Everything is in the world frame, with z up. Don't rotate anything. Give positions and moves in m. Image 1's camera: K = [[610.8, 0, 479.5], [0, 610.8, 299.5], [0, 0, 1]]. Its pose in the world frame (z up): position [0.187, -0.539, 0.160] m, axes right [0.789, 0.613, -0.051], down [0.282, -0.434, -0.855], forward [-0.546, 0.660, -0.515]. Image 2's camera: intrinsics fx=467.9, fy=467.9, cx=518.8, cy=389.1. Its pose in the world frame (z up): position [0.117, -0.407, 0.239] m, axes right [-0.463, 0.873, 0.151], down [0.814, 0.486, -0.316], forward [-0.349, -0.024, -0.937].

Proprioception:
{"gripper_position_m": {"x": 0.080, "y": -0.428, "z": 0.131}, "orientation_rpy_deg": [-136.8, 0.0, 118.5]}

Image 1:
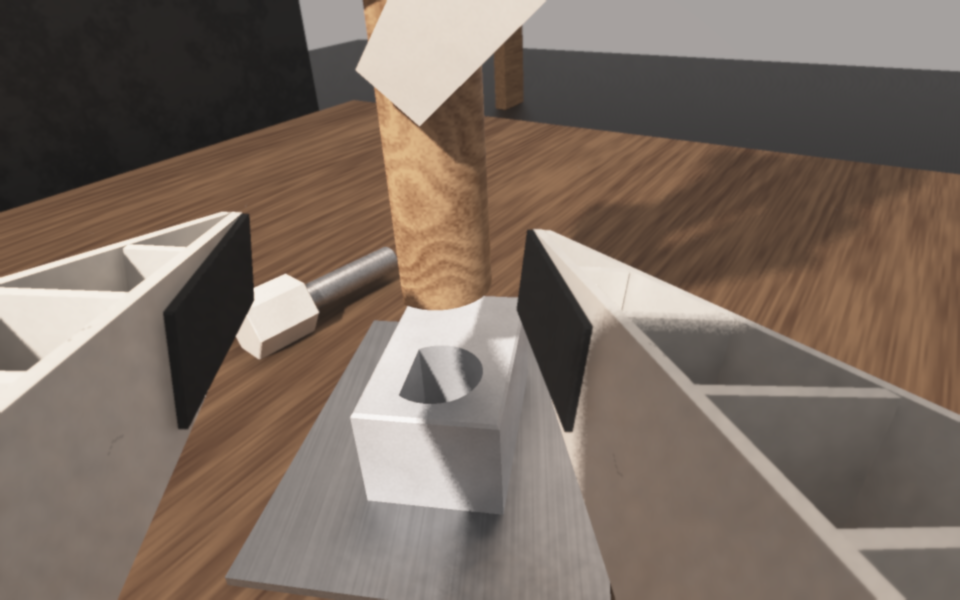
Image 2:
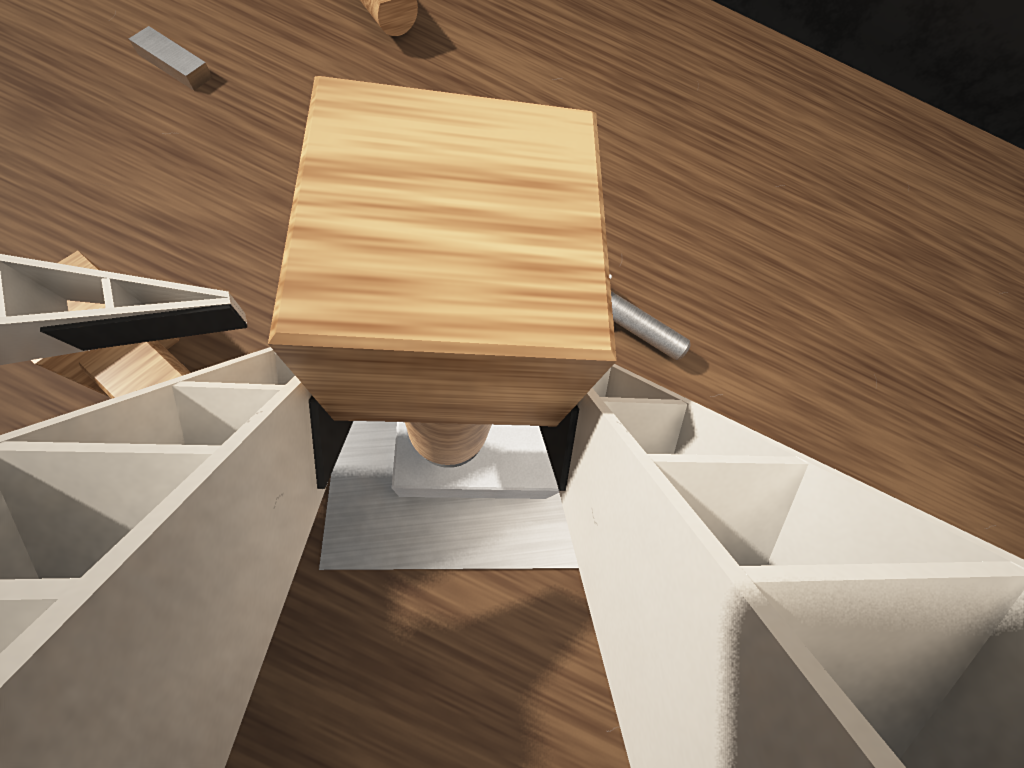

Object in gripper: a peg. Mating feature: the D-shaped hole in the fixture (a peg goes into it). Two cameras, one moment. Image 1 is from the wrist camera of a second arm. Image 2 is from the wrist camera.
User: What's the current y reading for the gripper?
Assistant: -0.428

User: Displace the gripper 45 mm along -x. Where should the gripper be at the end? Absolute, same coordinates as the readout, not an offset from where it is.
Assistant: {"x": 0.035, "y": -0.428, "z": 0.131}

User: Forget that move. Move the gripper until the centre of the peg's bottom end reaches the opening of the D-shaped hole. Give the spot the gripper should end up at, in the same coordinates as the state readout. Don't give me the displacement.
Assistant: {"x": 0.075, "y": -0.430, "z": 0.098}

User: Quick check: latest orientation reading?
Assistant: [-136.8, 0.0, 118.5]
